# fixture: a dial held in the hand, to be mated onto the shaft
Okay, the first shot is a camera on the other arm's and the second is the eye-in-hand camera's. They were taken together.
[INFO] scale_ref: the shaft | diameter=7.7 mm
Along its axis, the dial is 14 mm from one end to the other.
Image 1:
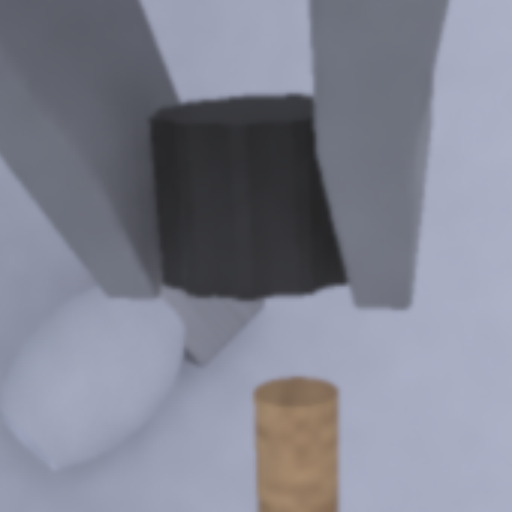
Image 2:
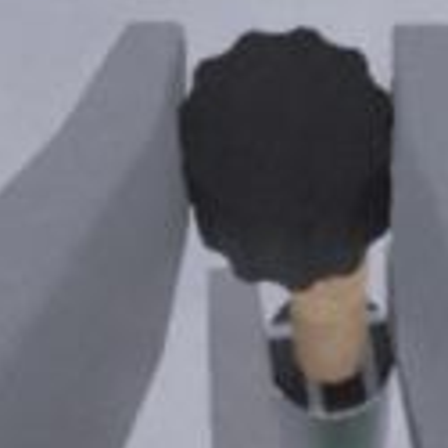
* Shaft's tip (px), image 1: (295, 391)
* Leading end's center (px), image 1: (262, 274)
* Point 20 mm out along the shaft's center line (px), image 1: (291, 166)
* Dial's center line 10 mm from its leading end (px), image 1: (256, 156)
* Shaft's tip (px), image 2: (327, 242)
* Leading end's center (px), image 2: (293, 196)
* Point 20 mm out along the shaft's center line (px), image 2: (325, 152)
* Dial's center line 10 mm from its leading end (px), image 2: (286, 144)
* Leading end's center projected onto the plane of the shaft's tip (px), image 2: (296, 241)
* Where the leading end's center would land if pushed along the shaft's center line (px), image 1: (265, 389)
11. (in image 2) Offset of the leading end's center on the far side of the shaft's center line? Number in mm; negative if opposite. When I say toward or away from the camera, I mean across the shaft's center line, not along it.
0.2
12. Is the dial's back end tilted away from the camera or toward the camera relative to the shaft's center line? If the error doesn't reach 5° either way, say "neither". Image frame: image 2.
neither
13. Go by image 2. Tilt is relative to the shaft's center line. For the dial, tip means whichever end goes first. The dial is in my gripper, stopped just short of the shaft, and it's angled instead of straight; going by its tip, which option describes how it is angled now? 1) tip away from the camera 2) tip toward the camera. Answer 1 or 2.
2
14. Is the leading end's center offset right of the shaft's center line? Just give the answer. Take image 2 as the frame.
No
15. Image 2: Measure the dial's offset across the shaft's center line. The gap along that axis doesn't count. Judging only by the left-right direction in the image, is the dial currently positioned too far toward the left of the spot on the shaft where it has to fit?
Yes
